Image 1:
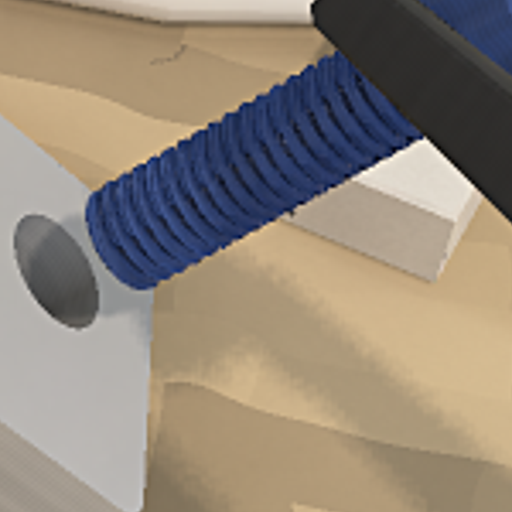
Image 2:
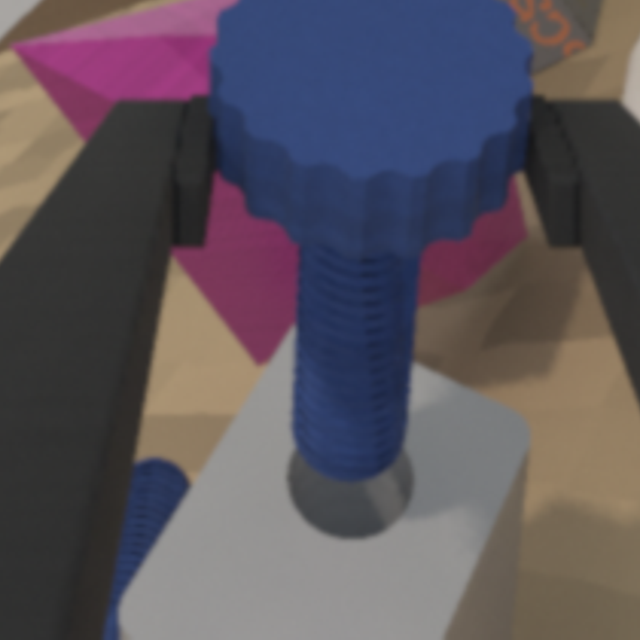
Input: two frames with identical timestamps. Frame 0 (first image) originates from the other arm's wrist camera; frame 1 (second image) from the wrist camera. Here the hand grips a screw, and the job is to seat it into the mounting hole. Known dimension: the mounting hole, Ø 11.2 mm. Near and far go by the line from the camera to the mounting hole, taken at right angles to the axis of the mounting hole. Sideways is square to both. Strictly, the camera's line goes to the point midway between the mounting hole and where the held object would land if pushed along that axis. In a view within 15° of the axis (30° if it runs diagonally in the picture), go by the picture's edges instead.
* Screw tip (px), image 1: [119, 241]
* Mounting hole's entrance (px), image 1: [57, 271]
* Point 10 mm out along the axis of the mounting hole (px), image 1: [143, 220]
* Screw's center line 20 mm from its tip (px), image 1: [308, 134]
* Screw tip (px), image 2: [348, 430]
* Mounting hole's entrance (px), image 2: [350, 476]
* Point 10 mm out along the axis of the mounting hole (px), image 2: [351, 402]
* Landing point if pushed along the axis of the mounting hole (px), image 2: [347, 484]
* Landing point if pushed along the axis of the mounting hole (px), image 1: [57, 277]
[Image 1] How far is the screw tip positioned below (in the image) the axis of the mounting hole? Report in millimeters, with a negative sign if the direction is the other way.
1
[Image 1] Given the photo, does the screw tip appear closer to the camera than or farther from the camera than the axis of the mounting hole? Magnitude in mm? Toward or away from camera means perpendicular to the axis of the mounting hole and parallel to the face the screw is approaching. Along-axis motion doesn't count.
0 mm
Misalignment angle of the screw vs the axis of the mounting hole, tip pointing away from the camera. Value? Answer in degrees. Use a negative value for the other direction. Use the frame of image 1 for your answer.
-1
